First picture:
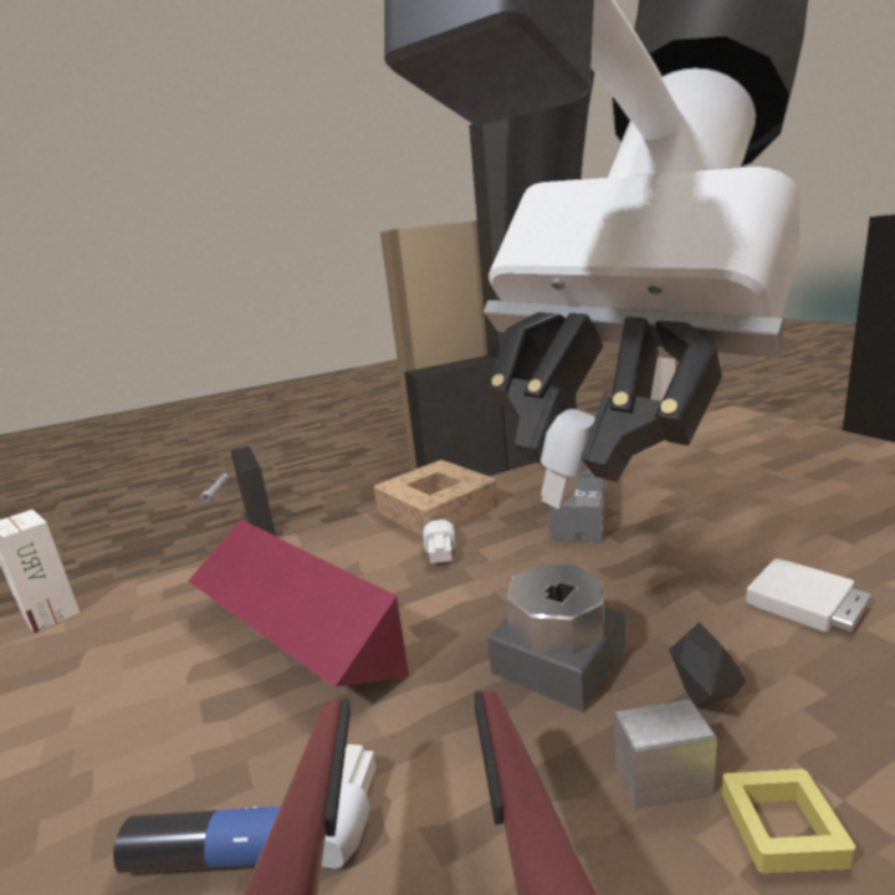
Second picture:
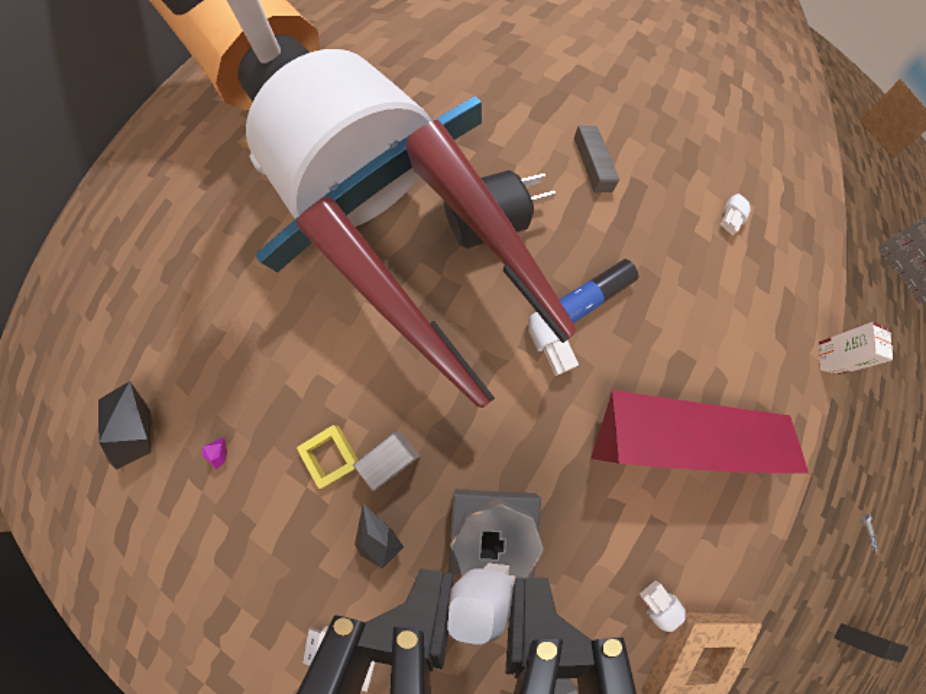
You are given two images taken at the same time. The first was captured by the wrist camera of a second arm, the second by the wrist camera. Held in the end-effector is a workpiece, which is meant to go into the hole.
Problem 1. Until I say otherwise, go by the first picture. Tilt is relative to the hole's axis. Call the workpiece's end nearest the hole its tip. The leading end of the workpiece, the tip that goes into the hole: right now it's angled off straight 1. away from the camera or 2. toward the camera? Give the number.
1

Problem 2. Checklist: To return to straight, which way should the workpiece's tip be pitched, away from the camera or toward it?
The tip should be pitched 9° toward the camera.

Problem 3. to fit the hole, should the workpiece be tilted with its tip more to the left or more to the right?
right
